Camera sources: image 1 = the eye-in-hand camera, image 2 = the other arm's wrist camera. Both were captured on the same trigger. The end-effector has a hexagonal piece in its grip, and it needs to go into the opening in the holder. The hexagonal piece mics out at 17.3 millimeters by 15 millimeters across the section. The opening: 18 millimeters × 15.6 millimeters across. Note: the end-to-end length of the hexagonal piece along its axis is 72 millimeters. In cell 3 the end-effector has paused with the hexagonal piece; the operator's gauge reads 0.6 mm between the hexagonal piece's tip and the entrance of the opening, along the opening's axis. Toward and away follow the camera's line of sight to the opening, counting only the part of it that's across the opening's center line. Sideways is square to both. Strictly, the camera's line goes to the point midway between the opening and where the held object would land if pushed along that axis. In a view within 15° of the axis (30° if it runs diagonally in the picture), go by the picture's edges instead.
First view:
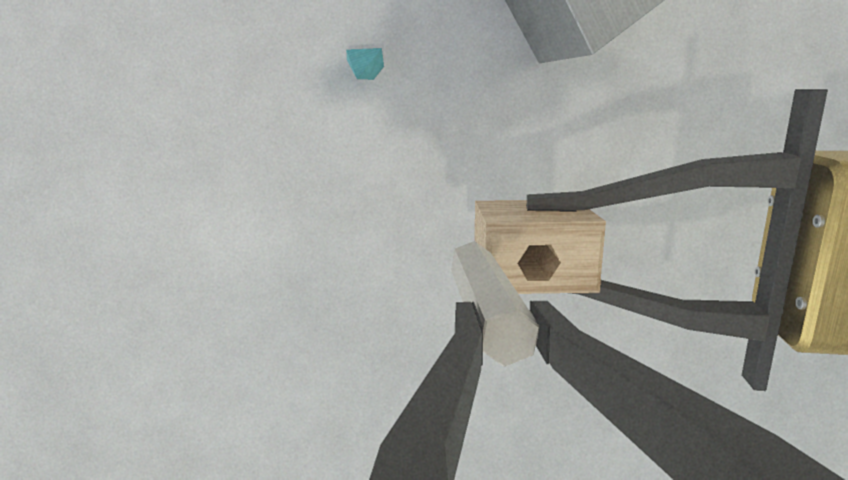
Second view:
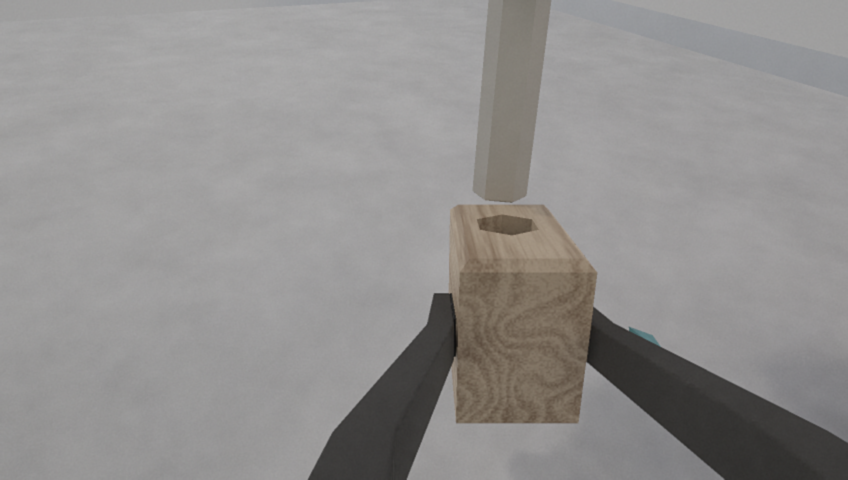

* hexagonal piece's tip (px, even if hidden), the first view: (470, 260)
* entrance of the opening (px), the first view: (539, 263)
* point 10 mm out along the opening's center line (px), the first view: (545, 271)
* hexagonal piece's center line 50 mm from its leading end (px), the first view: (494, 307)
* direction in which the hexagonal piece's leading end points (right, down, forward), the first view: [-0.06, -0.24, 0.97]
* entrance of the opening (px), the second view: (506, 224)
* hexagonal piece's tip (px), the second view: (499, 194)
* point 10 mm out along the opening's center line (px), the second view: (508, 188)
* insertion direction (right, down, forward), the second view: [0.00, 0.94, 0.34]
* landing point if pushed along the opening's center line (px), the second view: (499, 196)
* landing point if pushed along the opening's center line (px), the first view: (470, 260)
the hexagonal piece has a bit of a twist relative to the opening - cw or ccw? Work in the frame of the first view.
ccw
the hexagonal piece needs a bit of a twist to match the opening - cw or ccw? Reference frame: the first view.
cw
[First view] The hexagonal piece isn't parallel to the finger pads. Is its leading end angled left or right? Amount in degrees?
left, 2.6°
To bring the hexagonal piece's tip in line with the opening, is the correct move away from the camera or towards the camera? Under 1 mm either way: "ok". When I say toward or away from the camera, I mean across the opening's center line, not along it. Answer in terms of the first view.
away
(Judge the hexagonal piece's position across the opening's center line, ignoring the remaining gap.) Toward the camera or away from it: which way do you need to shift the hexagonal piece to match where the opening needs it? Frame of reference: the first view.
Away
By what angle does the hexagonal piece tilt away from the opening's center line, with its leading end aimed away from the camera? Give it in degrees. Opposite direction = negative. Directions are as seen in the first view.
1.2
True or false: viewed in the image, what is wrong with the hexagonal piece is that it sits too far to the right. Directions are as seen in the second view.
False
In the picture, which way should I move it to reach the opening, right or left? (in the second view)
right
